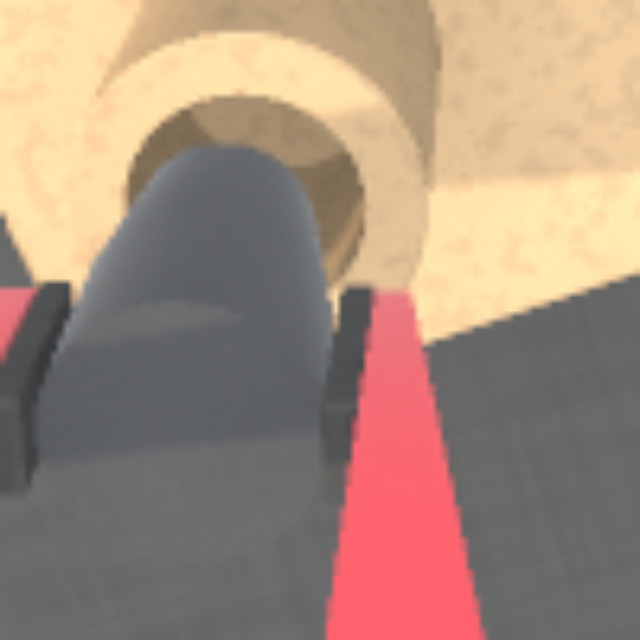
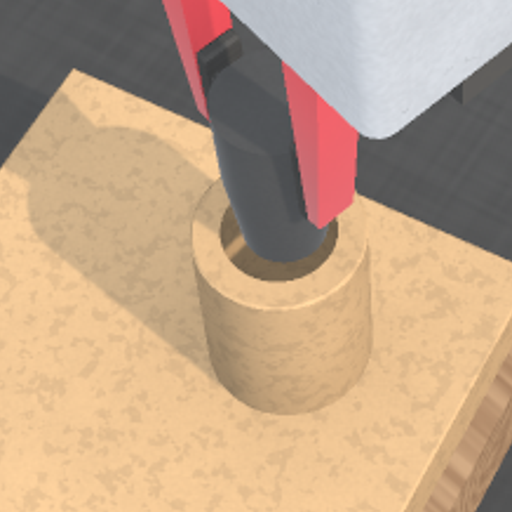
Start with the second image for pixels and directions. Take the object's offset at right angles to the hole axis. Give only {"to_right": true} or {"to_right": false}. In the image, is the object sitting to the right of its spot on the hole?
{"to_right": true}

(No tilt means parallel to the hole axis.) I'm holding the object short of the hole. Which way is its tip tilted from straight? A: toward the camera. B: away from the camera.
A

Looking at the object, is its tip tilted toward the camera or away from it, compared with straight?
toward

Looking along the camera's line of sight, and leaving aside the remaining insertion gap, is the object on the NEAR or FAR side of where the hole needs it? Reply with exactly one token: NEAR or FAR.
NEAR

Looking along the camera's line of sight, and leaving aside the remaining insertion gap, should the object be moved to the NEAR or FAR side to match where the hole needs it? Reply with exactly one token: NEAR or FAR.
FAR
